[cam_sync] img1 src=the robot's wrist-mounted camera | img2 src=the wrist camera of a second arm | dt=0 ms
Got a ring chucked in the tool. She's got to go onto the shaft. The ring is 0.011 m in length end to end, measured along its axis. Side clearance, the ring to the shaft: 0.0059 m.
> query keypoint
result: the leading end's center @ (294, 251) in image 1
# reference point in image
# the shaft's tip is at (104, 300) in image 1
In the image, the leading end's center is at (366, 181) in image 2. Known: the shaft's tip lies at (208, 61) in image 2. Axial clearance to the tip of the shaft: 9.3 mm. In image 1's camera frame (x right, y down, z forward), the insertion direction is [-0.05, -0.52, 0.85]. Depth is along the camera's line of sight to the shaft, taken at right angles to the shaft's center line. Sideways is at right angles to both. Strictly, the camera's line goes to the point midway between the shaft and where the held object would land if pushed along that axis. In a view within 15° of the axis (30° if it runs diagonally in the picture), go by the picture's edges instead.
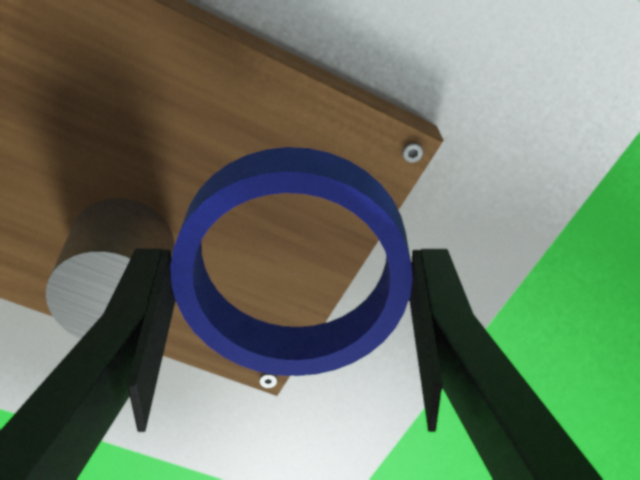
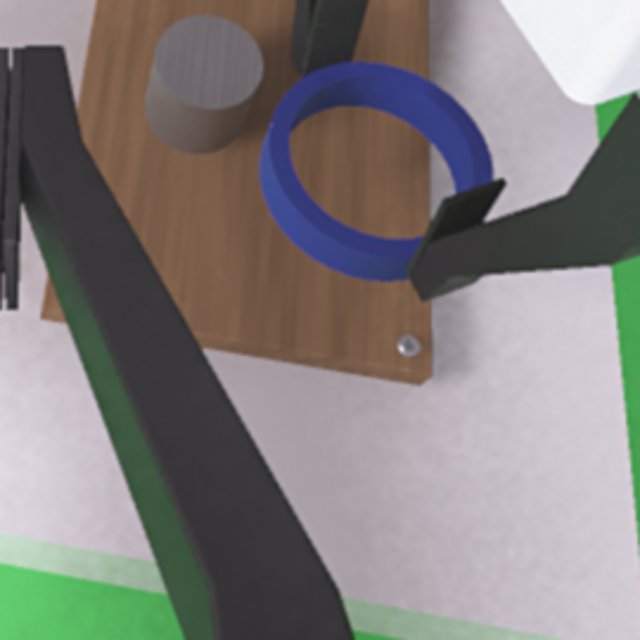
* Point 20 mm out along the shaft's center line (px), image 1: (86, 359)
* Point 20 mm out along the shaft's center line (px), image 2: (222, 14)
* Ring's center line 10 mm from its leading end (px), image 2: (379, 157)
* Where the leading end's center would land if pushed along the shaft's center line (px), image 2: (354, 198)
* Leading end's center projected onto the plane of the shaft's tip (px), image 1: (292, 227)
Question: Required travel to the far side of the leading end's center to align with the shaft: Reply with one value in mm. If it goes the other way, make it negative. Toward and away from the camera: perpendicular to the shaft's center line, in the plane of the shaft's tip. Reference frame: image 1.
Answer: +25.2
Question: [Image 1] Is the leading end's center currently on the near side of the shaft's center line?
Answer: Yes
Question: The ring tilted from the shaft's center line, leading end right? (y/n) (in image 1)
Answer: Yes
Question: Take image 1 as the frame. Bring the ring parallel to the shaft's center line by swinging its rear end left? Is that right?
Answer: No
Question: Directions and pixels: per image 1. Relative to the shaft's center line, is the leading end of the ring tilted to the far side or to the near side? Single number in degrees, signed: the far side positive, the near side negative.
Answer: +1
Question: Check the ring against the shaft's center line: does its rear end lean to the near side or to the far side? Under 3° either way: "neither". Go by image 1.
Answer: neither
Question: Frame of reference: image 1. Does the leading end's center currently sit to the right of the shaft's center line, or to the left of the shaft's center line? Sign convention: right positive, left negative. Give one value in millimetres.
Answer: +37.0
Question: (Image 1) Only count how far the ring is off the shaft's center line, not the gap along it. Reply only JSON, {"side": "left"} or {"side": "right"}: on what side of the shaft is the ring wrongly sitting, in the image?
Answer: {"side": "right"}
